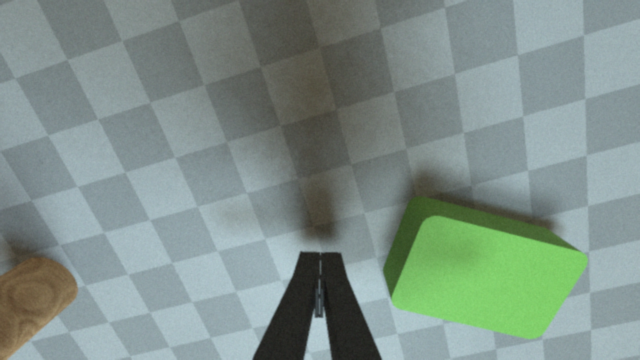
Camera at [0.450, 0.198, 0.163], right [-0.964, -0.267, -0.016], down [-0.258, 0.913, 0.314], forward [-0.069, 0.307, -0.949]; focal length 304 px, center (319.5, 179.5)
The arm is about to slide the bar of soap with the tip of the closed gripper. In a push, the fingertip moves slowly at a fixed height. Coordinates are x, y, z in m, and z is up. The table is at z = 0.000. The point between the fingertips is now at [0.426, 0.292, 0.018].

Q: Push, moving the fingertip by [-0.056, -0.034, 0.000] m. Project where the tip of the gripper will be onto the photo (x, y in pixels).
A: [438, 236]

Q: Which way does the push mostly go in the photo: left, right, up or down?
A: right

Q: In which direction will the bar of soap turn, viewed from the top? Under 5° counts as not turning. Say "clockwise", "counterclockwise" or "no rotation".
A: clockwise

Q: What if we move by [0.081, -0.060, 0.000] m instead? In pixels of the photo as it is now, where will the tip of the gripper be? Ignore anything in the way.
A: [189, 119]
